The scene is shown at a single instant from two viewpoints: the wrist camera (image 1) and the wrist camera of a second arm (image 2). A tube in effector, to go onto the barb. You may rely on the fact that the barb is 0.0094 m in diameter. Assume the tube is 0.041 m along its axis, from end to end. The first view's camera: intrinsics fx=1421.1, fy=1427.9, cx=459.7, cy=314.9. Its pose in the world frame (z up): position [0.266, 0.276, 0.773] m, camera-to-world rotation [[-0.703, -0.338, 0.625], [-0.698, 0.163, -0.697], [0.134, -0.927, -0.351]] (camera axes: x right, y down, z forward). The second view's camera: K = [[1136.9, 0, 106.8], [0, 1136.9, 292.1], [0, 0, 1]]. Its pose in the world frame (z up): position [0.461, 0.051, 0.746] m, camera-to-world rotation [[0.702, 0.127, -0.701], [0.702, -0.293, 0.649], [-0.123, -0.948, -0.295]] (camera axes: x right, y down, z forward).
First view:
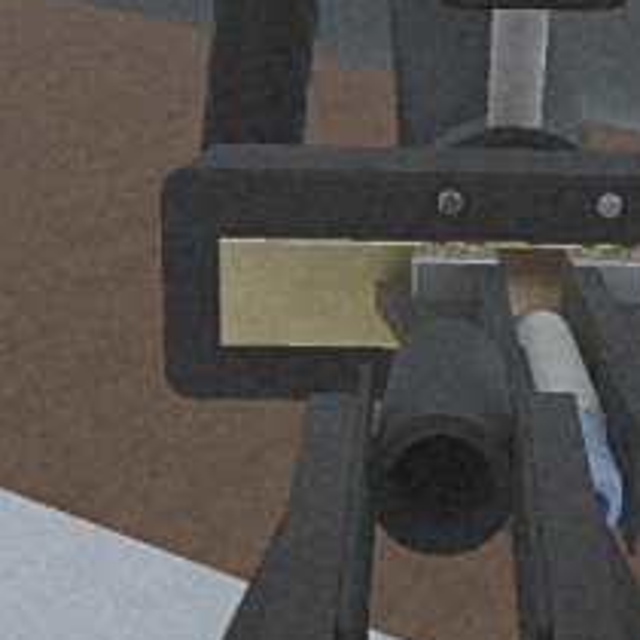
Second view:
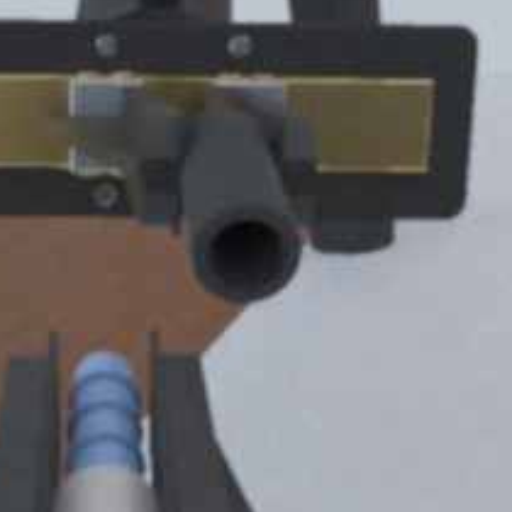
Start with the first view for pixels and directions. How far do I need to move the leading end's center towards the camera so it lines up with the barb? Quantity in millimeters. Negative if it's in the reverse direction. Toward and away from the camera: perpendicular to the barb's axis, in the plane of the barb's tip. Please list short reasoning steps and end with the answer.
The first view: leading end at (448, 374), barb at (591, 506)
The second view: leading end at (246, 255), barb at (104, 376)
Let g be the gap along the axis, d the offset away from the first view's camera, and s the offset to the right in the first view
s ≈ -14.3 mm
In the first view it looks -20.0 mm out along the axis: 0.35 g + 0.93 d + 0.11 s = -20.0
In the second view it looks 15.0 mm out along the axis: 0.5 g - 0.85 d + 0.18 s = 15.0
Solving: g = 0.9 mm, d = -20.2 mm
Final answer: -20.2
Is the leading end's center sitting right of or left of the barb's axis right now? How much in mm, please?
left, 14.3 mm
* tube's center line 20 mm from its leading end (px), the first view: (445, 422)
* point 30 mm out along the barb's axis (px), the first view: (621, 606)
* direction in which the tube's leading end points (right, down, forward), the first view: [0.01, -0.21, 0.98]
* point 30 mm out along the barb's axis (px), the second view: (103, 279)
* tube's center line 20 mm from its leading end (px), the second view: (233, 198)
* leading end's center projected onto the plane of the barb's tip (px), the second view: (247, 258)
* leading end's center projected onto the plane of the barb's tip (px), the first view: (448, 373)
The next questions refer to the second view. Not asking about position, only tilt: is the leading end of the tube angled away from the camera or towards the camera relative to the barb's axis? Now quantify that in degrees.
0 degrees
